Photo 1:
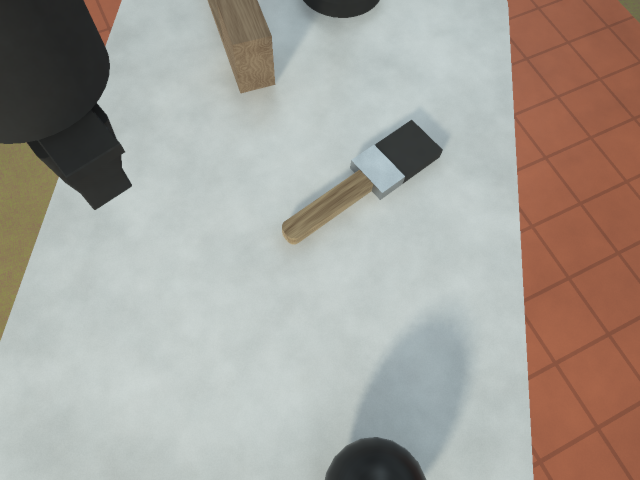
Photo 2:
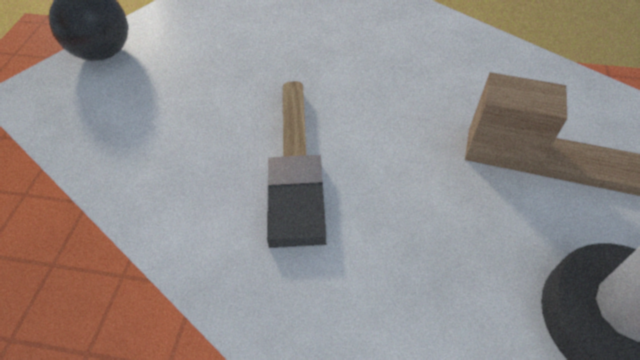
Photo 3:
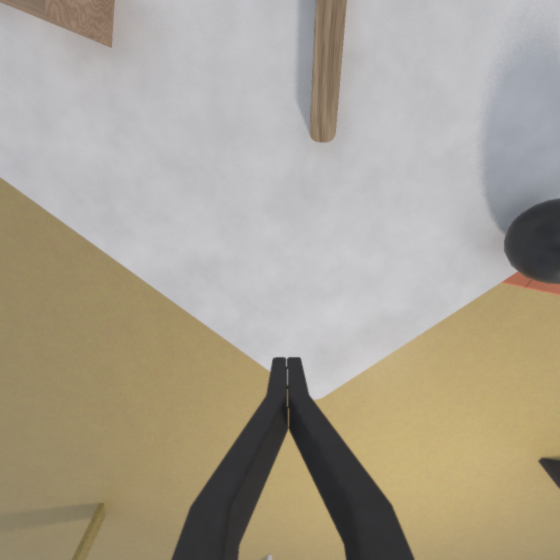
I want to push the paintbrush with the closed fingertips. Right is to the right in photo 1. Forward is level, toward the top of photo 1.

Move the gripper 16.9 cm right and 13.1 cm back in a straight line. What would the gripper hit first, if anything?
Nothing
